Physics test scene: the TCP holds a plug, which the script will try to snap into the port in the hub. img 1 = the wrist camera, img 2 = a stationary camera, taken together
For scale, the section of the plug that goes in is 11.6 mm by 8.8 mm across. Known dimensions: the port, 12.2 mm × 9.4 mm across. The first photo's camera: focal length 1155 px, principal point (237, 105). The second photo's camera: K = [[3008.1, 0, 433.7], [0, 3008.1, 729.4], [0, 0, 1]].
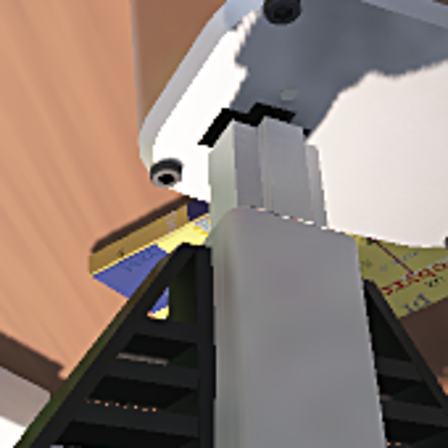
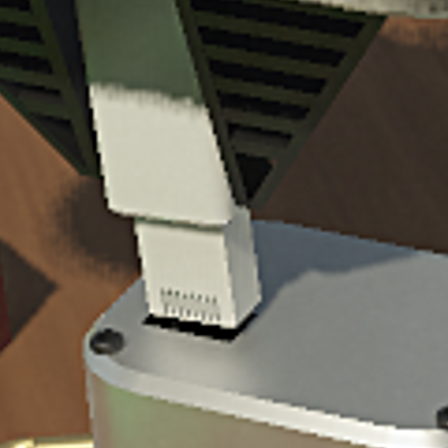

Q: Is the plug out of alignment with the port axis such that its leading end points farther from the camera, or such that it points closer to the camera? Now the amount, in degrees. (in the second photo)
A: 2 degrees closer
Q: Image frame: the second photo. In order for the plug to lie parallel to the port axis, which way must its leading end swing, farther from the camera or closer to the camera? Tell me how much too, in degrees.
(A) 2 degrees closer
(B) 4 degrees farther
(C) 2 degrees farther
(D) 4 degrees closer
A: C
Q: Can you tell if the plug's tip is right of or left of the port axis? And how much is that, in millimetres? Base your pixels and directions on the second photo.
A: 1 mm right
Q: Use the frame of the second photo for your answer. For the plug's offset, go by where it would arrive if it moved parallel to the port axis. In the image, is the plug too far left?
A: No
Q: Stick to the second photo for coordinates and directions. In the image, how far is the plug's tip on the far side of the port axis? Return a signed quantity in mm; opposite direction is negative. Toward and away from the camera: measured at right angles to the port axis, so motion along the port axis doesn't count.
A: 0
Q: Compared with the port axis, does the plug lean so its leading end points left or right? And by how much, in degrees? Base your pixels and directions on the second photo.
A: 3 degrees right
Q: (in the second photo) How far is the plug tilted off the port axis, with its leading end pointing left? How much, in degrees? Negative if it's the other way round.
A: -3
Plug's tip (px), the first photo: (262, 148)
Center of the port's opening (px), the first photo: (254, 137)
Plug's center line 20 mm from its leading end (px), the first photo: (274, 286)
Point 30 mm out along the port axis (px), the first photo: (286, 355)
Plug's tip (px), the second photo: (205, 308)
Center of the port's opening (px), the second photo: (199, 318)
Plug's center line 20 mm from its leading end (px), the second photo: (183, 157)
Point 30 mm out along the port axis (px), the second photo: (179, 91)
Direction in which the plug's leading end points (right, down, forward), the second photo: [0.08, 0.79, 0.61]
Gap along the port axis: 2 mm
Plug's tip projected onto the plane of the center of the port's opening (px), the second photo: (206, 320)
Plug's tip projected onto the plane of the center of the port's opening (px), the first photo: (260, 139)
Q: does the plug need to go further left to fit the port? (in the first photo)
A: yes
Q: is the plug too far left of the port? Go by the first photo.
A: no
